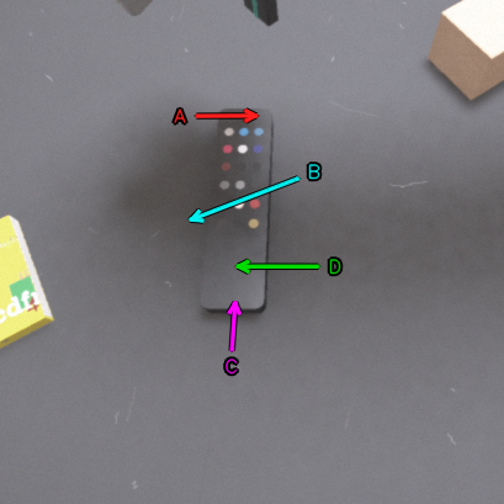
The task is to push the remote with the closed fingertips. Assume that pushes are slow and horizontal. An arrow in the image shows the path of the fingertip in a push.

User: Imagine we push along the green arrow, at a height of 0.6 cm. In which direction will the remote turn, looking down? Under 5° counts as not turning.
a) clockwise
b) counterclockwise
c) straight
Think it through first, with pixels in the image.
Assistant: The push goes from [317, 266] to [238, 266].
In the image, it goes mostly left.
The center of mass is at [241, 204].
The push's line passes below the center of mass.
Pushing left, below the center of mass, turns it clockwise.
Answer: a
